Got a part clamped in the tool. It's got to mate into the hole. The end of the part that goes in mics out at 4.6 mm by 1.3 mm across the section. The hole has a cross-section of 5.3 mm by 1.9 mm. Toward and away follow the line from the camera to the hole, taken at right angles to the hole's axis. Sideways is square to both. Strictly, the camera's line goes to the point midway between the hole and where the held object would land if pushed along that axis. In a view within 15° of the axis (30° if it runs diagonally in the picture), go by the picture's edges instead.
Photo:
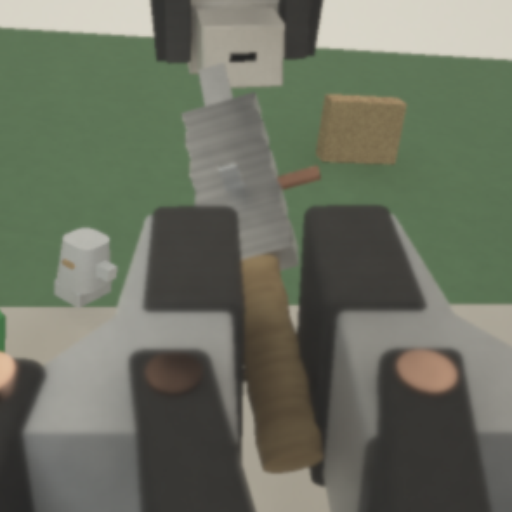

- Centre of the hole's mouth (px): [243, 57]
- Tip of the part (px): [212, 68]
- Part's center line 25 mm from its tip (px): [231, 164]
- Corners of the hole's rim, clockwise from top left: [229, 53], [256, 52], [256, 61], [229, 62]
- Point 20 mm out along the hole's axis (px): [258, 92]
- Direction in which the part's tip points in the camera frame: [-0.10, -0.61, 0.79]
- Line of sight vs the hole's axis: 19 deg
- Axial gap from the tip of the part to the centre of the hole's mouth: 16 mm
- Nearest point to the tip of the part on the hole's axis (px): [254, 84]
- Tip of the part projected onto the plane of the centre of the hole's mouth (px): [204, 43]
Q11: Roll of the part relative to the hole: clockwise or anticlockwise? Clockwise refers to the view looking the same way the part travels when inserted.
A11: Anticlockwise
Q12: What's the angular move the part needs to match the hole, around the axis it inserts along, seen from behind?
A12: 17 degrees clockwise
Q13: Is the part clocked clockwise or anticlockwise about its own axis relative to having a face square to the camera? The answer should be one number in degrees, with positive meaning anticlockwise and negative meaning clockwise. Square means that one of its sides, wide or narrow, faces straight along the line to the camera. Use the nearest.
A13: 6
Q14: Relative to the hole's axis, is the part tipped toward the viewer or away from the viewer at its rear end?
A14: Away
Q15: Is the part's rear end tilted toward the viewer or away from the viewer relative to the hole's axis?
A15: Away
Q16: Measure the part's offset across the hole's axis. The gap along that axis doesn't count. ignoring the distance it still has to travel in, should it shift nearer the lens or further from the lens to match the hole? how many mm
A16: further from the lens, 5 mm
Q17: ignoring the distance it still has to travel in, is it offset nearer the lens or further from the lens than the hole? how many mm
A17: nearer the lens, 5 mm
